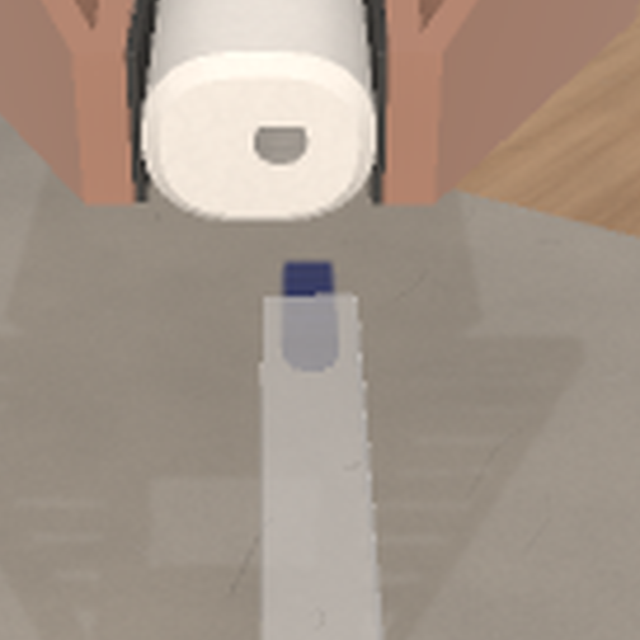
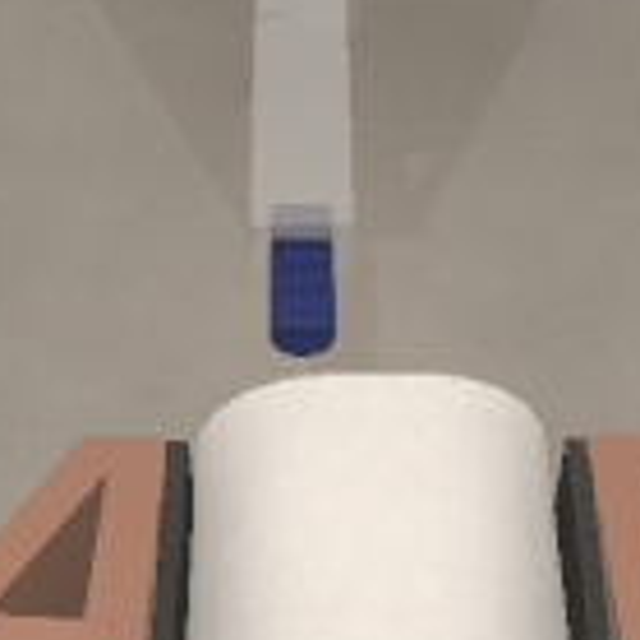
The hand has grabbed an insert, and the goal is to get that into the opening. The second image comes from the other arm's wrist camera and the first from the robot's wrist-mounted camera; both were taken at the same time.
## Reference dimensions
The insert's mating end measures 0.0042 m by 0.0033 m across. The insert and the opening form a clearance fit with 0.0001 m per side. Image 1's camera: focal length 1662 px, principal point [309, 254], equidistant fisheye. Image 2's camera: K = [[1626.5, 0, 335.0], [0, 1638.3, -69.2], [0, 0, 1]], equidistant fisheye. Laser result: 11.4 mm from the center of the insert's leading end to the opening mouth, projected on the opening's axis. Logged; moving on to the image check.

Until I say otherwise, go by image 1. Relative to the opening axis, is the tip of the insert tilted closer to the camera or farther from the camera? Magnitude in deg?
Farther, 3.5°
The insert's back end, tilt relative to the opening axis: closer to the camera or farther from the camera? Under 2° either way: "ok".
Closer
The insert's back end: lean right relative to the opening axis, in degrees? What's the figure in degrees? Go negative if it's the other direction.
0.1
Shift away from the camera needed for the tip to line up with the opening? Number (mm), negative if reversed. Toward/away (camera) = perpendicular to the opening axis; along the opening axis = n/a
-5
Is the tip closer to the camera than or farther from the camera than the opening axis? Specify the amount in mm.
Farther, 5 mm
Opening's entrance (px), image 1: [280, 141]
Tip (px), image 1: [308, 273]
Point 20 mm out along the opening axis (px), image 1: [281, 287]
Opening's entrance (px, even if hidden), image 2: [338, 436]
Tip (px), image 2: [302, 338]
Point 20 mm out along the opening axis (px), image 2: [332, 183]
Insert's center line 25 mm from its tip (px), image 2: [301, 59]
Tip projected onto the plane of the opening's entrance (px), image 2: [302, 487]
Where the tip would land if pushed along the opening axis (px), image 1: [305, 193]
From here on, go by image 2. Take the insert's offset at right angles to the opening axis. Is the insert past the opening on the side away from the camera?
Yes
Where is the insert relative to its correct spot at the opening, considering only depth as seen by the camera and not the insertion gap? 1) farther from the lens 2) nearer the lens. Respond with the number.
1
